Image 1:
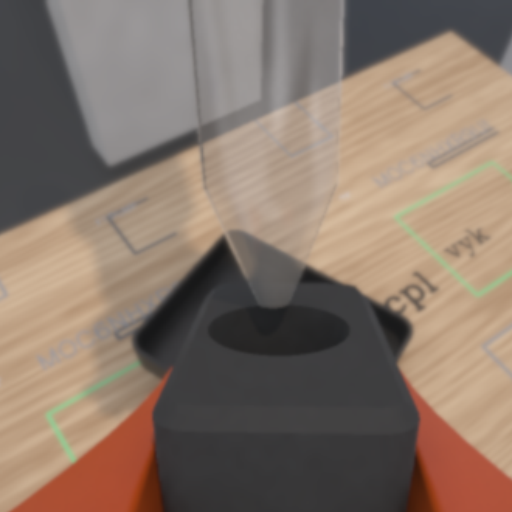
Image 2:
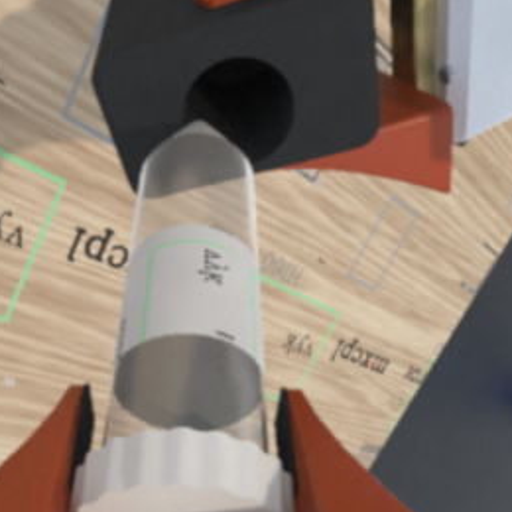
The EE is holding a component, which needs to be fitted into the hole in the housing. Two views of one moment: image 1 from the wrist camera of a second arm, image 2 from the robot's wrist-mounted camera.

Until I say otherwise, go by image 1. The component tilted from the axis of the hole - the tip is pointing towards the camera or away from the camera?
towards

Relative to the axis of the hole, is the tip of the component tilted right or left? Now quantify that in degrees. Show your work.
Tip at x=273, y=303
30 mm back along its center line: x=269, y=133
If it were straight, that would be at x=273, y=133
The difference has a component of 4.8 px left
At about 5.87 px/mm, that's 4.8 / 5.87 = 0.8 mm
Its back end leans asin(0.8 / 30) = 2° that way, so its tip points right
So: 2 degrees right

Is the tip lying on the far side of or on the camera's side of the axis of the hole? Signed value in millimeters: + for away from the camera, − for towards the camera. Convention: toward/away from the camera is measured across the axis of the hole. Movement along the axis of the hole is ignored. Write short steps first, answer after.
Image 1: tip at x=273, y=303, hole at x=278, y=327
Image 2: tip at x=198, y=133, hole at x=238, y=115
Let g be the gap along the axis, d the offset away from image 1's camera, and s the offset to the right in image 1
s ≈ -0.9 mm
In image 1 it looks 4.7 mm out along the axis: 0.93 g + 0.36 d = 4.7
In image 2 it looks -9.4 mm across the axis (right is positive): -0.99 d - 0.14 s = -9.4
Solving: g = 1.3 mm, d = 9.6 mm
So: 9.6

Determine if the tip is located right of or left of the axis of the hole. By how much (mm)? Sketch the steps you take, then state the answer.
Tip at x=273, y=303, hole at x=278, y=327
Gap along the axis ≈ 1.3 mm
Pushed straight in, it lands at x=273, y=309
Its miss has a component of 4.8 px left
Scale that way ≈ 5.27 px/mm
Offset = 4.8 / 5.27 = 0.9 mm
So: 0.9 mm left
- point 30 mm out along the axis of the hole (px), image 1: x=279, y=143
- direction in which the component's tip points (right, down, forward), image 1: [0.03, 0.90, 0.43]
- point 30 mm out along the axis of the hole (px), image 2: x=244, y=186
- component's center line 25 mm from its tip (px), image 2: x=196, y=195
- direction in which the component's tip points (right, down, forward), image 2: [0.06, -0.77, 0.63]
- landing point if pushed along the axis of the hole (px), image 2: x=198, y=130
